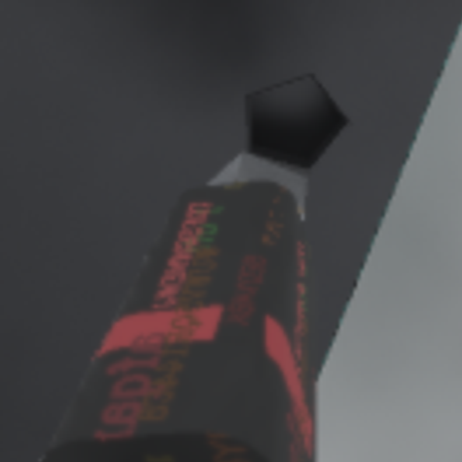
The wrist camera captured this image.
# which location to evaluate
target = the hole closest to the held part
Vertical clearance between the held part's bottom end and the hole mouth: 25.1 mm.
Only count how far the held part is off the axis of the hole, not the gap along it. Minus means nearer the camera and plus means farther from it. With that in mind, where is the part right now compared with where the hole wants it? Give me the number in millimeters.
-2 mm
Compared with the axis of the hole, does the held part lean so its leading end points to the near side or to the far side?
Near side
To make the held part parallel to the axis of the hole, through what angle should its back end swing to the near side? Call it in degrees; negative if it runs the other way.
8
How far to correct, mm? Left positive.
-5 mm
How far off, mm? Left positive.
5 mm
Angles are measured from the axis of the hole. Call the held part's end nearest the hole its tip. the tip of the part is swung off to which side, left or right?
right
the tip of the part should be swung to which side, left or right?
left
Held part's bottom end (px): [256, 198]
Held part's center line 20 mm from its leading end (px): [232, 305]
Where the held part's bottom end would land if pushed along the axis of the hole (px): [253, 113]
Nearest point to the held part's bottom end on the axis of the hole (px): [301, 212]
